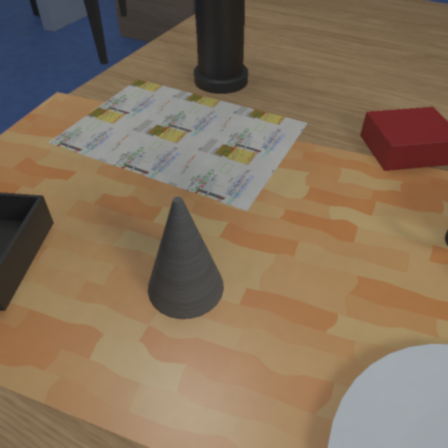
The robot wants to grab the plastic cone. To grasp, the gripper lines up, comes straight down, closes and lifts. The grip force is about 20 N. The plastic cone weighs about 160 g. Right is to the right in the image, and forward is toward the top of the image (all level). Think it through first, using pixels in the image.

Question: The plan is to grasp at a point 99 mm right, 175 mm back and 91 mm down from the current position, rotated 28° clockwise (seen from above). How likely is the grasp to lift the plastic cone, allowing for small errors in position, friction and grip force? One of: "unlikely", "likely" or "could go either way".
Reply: Open fingertips: (185, 291) and (250, 201)
Their height above the table: 84 mm
Way in: clear.
Between the pads: nothing. They close 24 mm to the side of it.
Answer: unlikely
